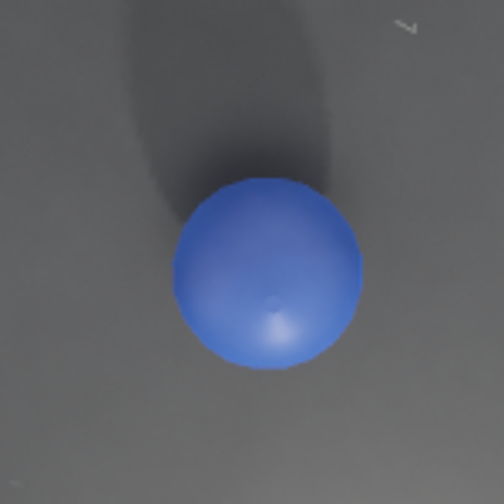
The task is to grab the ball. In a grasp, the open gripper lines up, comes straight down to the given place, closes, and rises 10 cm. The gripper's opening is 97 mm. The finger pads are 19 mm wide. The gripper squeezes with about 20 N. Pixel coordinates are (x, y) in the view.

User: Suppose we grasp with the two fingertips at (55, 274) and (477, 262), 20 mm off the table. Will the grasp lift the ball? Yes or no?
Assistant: Yes
